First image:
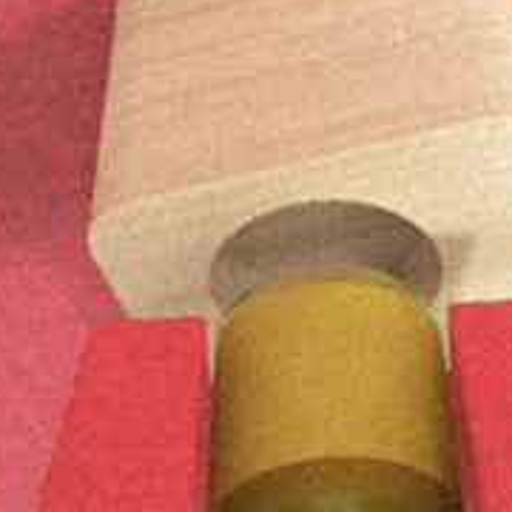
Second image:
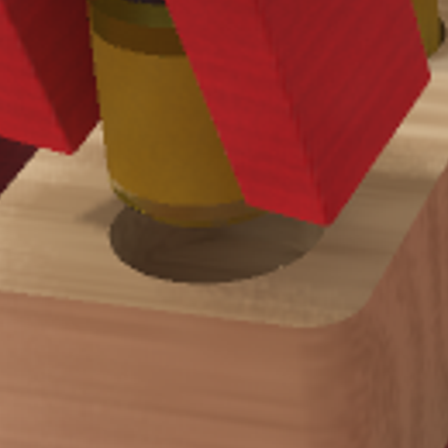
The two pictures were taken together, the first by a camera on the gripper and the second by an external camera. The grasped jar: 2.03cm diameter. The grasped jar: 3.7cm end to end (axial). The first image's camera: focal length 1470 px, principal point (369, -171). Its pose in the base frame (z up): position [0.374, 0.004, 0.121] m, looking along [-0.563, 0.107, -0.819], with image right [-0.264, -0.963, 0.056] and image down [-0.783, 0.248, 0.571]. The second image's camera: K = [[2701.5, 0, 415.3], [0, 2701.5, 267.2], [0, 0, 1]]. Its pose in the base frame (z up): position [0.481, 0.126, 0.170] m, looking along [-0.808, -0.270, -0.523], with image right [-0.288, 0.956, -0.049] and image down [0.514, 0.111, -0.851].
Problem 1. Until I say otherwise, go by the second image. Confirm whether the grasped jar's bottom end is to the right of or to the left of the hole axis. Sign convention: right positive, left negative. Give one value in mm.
0.0

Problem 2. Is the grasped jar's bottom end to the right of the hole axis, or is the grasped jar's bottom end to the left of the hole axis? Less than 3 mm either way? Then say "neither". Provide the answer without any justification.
neither
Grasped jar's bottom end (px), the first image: (327, 321)
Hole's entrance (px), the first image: (326, 279)
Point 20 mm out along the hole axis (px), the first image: (334, 479)
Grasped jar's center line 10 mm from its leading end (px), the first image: (331, 421)
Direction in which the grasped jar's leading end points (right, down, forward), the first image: [-0.06, -0.57, 0.82]
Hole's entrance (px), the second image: (217, 226)
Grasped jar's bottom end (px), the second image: (213, 185)
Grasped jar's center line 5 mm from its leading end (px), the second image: (208, 141)
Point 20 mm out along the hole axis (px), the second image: (199, 48)
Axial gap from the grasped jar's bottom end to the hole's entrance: 4.7 mm
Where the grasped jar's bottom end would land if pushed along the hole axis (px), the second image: (217, 226)
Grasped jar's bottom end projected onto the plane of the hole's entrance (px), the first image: (326, 278)

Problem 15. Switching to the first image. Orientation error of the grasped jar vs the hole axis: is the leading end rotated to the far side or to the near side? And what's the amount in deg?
0 deg
